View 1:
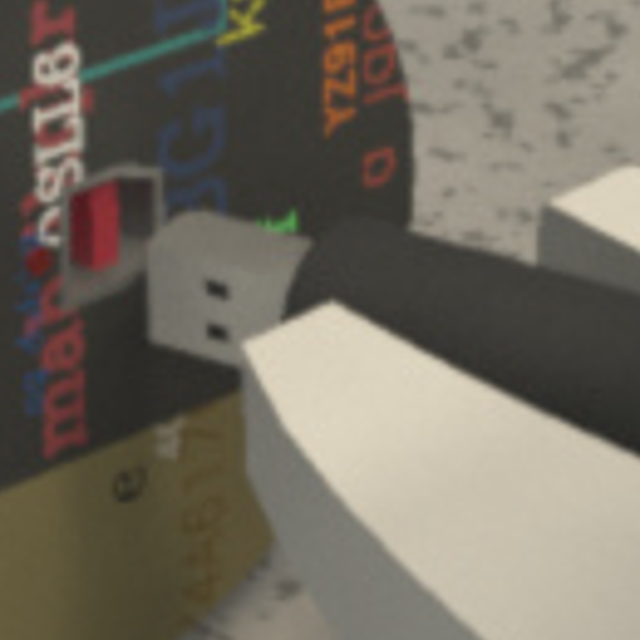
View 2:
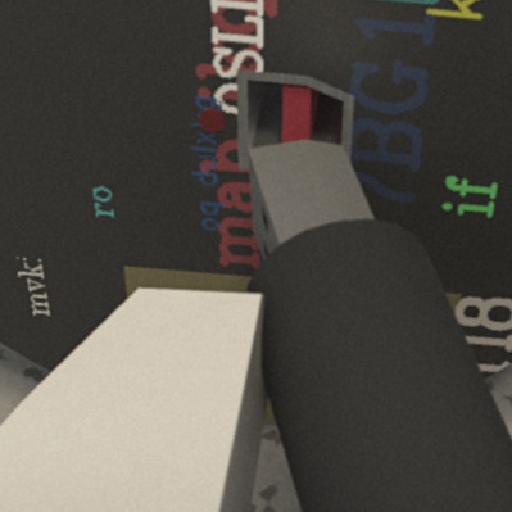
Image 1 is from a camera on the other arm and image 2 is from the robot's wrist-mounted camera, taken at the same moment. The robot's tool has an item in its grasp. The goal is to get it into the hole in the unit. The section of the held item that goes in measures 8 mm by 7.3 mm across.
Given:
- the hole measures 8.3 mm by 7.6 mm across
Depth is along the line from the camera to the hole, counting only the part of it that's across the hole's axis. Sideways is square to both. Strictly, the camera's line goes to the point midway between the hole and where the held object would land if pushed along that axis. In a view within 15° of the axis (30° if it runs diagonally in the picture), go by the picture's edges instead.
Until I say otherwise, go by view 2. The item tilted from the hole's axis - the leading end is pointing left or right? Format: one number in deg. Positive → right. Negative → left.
-19.7

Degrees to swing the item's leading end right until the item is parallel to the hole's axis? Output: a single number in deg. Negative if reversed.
+19.7

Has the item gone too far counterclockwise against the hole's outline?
Yes

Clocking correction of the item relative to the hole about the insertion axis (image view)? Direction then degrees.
CW 2.5 deg

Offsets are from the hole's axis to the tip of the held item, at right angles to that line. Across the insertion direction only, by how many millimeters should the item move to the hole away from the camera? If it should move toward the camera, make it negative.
-0.6 mm

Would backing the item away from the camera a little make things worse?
Yes
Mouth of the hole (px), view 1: [112, 231]
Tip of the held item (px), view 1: [173, 267]
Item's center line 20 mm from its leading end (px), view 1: [426, 338]
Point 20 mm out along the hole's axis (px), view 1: [297, 337]
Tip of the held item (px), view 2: [296, 179]
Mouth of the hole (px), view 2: [295, 125]
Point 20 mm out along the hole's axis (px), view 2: [261, 302]
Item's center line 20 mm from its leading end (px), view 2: [367, 370]
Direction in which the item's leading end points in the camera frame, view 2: [-0.32, -0.64, 0.69]
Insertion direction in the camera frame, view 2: [0.02, -0.65, 0.76]
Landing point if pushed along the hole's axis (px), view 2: [304, 134]
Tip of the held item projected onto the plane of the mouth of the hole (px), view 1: [121, 237]
